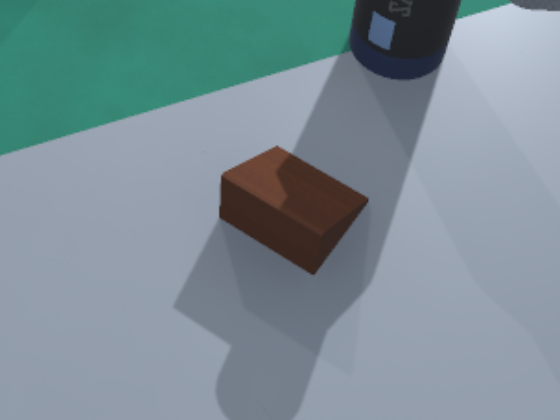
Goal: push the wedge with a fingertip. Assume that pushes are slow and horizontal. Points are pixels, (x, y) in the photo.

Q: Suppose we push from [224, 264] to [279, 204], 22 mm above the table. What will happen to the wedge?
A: It slides along with almost no turn.
